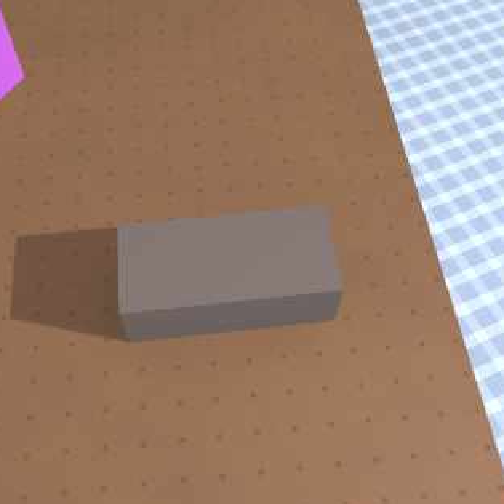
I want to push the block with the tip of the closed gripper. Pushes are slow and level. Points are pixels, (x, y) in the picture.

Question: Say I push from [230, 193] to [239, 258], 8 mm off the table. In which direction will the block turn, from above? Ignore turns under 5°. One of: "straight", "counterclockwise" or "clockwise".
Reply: clockwise

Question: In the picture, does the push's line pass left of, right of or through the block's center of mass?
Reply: Right of it

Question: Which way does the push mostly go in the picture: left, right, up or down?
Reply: down
